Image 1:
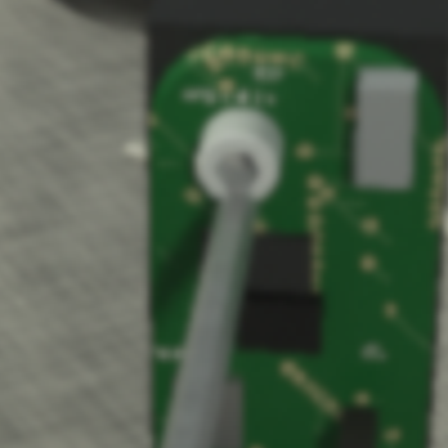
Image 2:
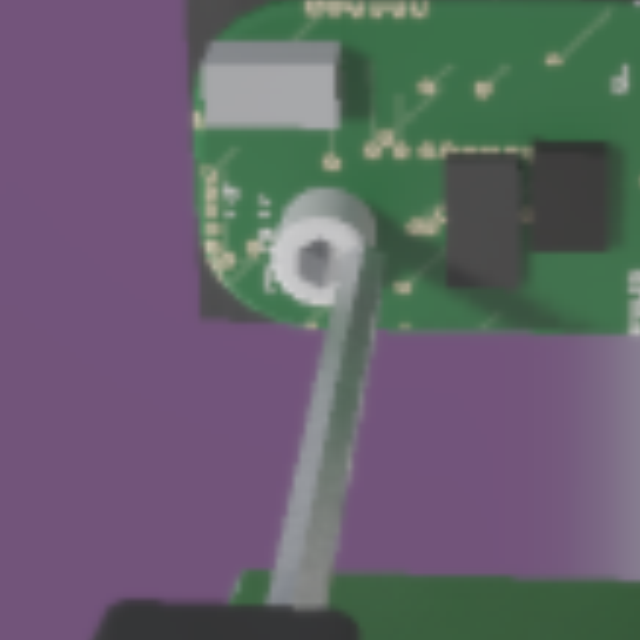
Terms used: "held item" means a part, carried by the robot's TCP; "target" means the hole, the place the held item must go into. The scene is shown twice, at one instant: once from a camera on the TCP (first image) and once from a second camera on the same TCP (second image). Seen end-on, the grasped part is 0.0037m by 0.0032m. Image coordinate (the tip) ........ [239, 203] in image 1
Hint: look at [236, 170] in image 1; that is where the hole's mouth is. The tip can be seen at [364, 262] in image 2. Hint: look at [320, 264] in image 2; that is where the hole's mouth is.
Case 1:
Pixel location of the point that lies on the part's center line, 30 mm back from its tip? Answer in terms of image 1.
[201, 380]
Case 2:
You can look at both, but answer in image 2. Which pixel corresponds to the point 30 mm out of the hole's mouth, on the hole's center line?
[268, 484]
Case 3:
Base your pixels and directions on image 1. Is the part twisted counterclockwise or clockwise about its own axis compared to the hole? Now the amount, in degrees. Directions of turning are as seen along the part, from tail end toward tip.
Hard to tell from this view: somewhere between 6.0 degrees clockwise and 23.0 degrees counterclockwise. I'd look again from closer, or from another side.
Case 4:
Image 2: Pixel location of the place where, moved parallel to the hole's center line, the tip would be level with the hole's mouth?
[365, 262]
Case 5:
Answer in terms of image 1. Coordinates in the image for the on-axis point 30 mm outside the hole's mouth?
[198, 343]
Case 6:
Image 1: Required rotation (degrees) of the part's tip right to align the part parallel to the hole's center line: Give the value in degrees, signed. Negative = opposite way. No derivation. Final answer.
0.0
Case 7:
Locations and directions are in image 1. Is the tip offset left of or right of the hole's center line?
Right
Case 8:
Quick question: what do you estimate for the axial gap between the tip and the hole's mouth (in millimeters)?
0 mm
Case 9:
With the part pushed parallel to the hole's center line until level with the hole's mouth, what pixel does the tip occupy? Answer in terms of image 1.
[239, 202]
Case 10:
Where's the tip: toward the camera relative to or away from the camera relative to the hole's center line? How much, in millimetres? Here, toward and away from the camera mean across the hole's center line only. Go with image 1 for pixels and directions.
Away, 3 mm
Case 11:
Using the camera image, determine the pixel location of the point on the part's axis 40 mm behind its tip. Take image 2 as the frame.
[302, 577]
